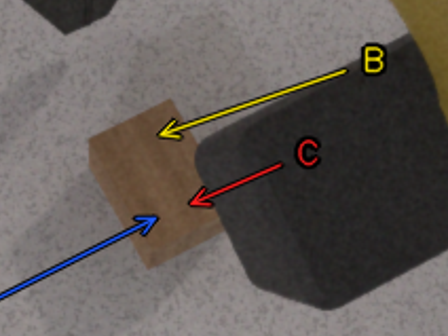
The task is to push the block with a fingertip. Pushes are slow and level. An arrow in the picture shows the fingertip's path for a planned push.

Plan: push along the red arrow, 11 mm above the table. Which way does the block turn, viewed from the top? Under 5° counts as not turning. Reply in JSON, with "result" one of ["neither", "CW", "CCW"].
{"result": "CW"}
